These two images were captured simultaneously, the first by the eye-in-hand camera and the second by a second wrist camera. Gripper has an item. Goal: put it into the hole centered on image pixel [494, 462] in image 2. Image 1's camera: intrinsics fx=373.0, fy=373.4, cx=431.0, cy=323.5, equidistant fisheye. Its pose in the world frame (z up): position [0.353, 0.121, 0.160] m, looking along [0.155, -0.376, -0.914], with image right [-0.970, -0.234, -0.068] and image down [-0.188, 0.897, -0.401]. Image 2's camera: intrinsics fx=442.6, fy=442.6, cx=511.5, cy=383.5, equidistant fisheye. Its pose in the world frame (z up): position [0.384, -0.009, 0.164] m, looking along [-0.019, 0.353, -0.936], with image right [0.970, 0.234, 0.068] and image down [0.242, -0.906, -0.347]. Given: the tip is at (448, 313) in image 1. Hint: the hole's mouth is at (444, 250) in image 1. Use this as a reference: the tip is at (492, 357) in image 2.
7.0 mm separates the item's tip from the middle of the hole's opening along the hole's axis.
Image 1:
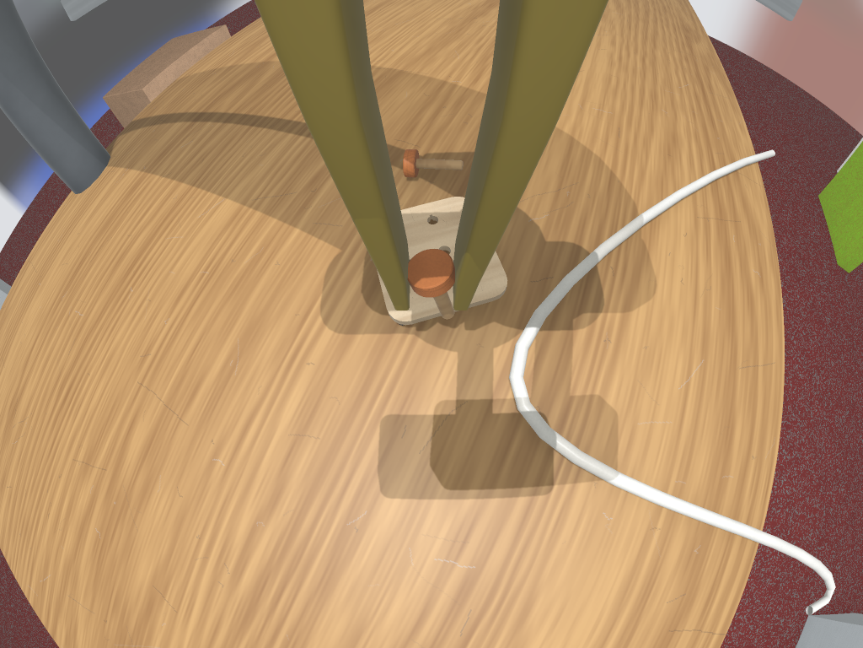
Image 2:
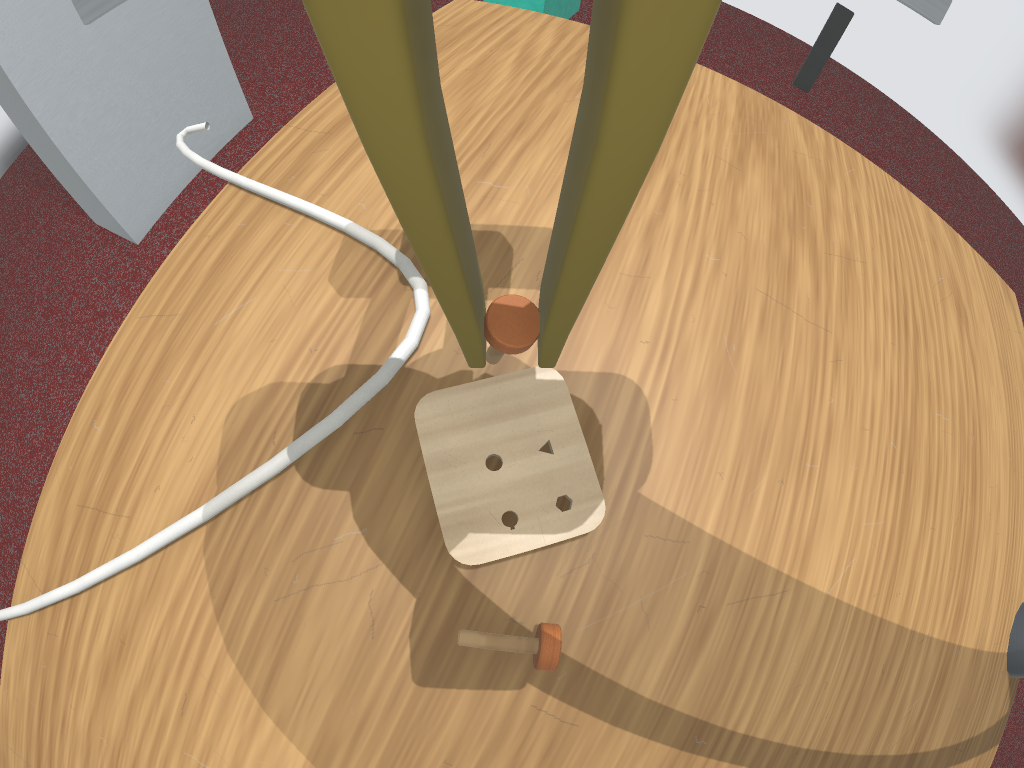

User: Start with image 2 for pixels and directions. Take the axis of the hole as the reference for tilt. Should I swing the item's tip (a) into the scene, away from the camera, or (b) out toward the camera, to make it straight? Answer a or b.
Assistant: b

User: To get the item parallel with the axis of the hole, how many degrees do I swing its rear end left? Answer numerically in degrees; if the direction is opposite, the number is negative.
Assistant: 10

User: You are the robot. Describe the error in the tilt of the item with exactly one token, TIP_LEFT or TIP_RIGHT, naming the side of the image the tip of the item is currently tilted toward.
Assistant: TIP_LEFT
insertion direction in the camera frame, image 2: [-0.07, 0.35, 0.94]
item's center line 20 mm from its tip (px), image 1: (437, 288)
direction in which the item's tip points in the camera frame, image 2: [-0.24, 0.27, 0.93]
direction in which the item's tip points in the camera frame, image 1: [0.24, 0.46, 0.86]
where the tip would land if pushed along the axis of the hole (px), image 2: (492, 364)
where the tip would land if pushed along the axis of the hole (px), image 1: (448, 320)

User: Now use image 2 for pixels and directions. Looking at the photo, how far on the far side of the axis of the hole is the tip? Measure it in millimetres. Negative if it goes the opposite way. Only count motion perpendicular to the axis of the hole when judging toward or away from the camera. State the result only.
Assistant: 37
